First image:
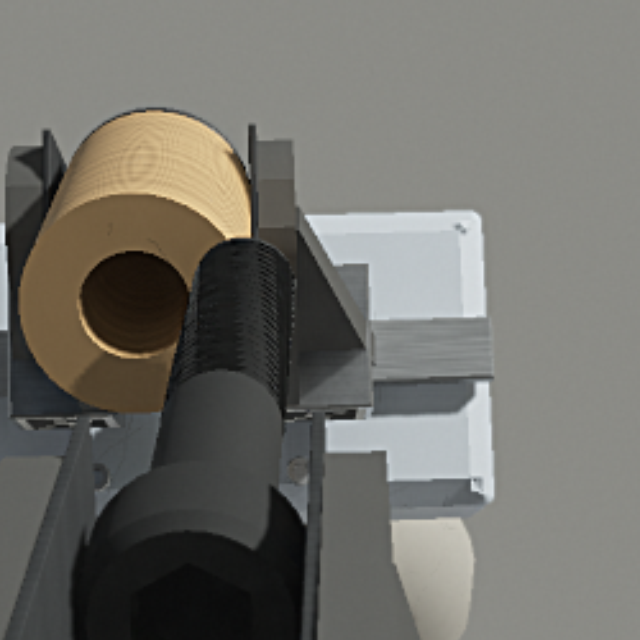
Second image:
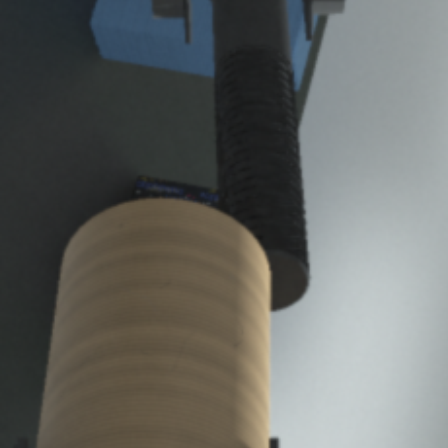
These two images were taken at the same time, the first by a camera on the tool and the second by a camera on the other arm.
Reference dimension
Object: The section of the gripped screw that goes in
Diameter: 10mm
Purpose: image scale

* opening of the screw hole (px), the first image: (134, 305)
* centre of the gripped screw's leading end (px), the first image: (244, 283)
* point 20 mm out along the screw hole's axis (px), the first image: (121, 368)
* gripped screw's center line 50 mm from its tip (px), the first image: (209, 509)
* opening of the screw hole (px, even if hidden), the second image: (166, 278)
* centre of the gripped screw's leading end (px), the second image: (266, 284)
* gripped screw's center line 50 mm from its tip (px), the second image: (249, 3)
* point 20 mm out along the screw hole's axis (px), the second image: (174, 161)
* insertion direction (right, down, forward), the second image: [0.00, 0.73, -0.69]
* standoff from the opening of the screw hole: 1.6 mm
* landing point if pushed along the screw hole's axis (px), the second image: (266, 294)
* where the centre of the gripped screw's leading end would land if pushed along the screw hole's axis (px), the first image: (244, 279)
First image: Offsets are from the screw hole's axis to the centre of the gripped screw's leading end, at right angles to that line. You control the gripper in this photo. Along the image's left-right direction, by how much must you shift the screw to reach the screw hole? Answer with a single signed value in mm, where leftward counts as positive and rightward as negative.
+10.2 mm
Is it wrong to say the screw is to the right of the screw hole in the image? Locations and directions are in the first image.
No
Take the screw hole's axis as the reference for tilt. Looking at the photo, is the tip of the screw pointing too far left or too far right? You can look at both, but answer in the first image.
It's pointing too far right.
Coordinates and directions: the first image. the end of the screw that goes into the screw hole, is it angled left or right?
right
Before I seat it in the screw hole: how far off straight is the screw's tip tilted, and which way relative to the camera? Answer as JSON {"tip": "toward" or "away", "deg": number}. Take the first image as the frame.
{"tip": "toward", "deg": 4}
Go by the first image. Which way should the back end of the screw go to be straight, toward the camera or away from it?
Toward the camera, by 4°.
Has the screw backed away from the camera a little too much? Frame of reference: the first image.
No
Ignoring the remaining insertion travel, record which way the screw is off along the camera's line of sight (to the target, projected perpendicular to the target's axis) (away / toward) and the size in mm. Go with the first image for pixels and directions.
Toward, 3.9 mm
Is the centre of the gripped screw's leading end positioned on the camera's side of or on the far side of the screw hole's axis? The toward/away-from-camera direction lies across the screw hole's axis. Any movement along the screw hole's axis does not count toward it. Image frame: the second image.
far side
